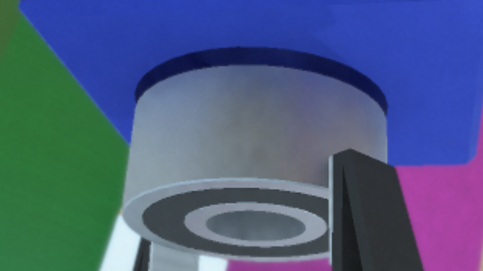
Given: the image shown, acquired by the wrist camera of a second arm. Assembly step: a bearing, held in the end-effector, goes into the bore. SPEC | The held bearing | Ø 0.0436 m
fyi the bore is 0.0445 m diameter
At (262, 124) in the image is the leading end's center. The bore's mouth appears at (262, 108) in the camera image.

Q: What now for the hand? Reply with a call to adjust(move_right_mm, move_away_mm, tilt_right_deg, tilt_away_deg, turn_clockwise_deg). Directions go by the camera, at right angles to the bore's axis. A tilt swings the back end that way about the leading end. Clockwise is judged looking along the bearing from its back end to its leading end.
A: adjust(-0.1, 0.2, 0, 0, 0)
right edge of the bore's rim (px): (386, 116)
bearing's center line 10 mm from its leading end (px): (258, 178)
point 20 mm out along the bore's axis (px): (255, 217)
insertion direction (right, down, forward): [0.02, -0.89, 0.45]

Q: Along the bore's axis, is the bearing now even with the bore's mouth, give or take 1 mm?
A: no
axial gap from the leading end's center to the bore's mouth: 3.1 mm
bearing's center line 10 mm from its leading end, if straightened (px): (258, 178)
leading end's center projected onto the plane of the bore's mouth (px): (262, 108)
